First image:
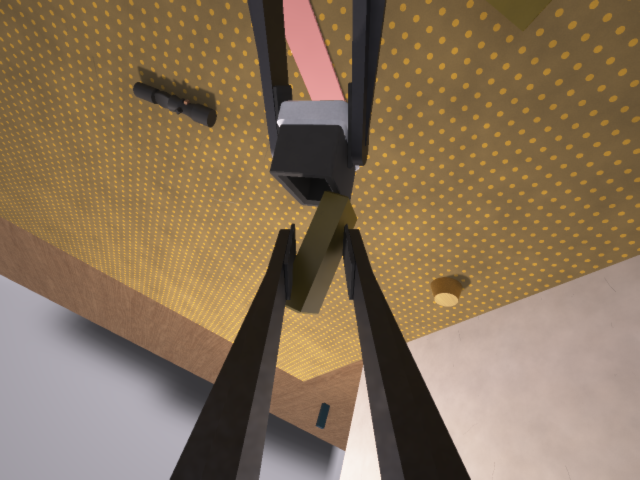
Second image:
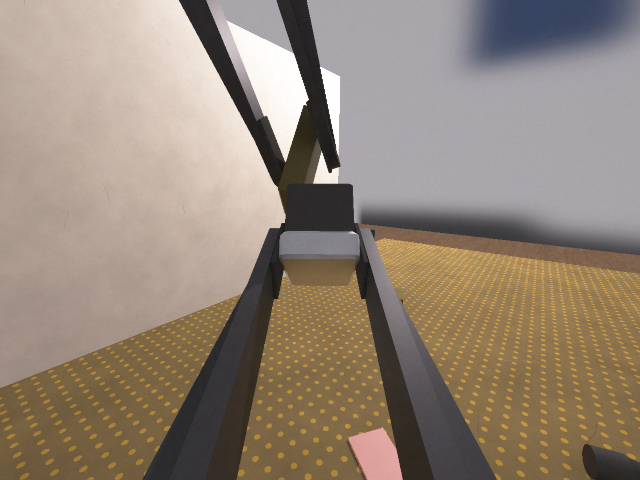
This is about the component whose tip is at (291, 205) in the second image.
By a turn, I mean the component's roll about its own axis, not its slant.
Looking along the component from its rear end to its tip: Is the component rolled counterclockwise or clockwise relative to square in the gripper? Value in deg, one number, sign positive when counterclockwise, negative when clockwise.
+16
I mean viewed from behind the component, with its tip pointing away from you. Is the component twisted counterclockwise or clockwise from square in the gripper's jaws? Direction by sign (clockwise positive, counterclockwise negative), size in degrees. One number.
-16
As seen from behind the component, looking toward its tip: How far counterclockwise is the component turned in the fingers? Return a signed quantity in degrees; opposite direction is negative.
+16
